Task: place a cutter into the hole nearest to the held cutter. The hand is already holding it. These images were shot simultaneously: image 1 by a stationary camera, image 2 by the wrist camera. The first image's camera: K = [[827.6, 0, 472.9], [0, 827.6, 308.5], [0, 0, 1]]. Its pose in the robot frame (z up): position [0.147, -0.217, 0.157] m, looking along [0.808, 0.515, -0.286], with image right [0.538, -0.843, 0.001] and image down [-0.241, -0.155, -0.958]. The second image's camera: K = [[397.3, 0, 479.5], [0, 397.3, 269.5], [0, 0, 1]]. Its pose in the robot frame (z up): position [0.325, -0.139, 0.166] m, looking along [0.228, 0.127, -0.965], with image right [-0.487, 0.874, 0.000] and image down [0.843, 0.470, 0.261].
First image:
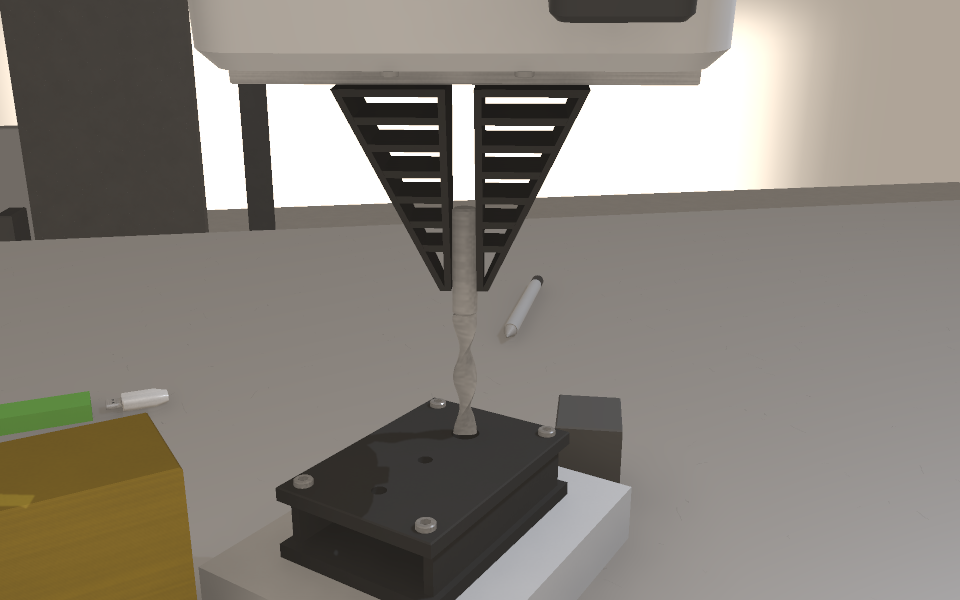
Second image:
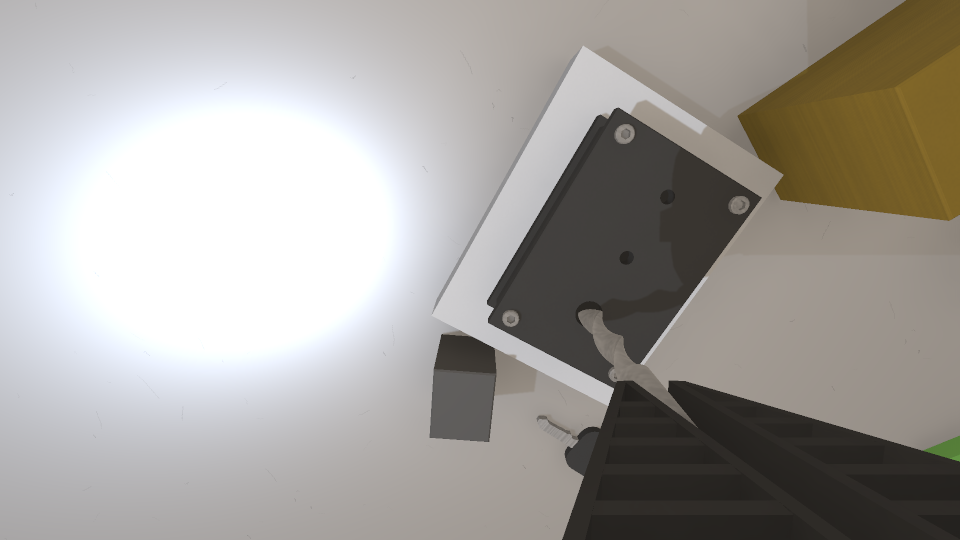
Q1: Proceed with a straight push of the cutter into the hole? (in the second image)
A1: Yes. It's lined up and straight, so push it straight in.
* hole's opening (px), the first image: (465, 433)
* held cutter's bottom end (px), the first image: (465, 432)
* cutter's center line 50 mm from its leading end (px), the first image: (464, 282)
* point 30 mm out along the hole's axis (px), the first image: (465, 344)
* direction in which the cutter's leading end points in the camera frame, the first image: [0.00, 0.96, 0.29]
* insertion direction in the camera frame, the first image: [0.00, 0.96, 0.29]
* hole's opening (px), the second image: (588, 314)
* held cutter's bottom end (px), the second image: (589, 314)
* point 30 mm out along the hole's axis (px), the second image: (619, 356)
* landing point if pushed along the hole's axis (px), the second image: (589, 313)
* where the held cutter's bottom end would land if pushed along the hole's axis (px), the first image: (465, 433)
